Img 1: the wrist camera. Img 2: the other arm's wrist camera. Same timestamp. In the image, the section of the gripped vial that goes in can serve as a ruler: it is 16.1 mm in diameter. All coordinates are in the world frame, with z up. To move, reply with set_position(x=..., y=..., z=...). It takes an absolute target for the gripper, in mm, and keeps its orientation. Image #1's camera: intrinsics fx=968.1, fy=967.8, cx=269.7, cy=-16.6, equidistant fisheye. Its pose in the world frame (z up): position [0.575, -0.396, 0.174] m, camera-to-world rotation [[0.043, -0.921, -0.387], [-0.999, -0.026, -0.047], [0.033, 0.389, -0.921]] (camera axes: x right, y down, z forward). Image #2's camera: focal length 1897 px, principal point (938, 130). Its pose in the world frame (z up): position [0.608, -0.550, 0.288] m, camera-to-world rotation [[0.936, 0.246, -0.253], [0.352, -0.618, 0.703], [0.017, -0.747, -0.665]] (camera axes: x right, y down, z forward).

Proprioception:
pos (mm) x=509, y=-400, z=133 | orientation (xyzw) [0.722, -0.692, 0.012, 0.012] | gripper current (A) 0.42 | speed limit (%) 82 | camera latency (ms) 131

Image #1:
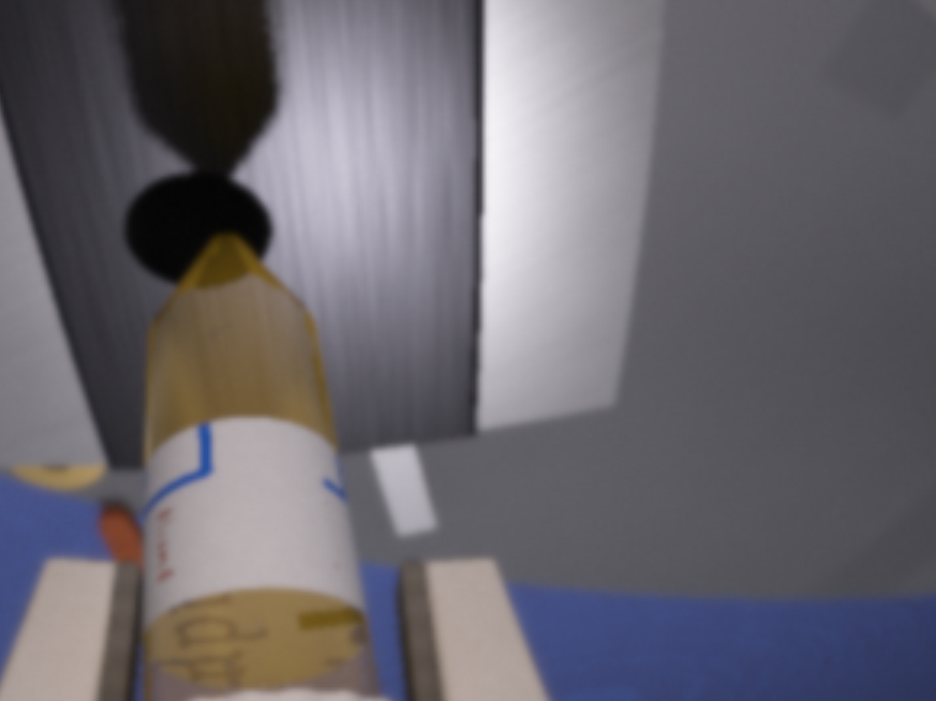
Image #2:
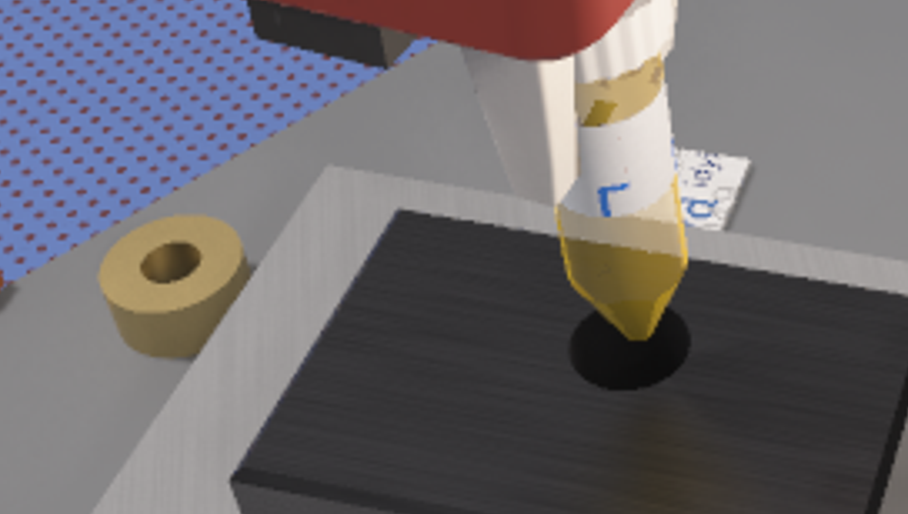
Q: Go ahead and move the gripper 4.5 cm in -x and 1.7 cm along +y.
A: set_position(x=464, y=-383, z=133)
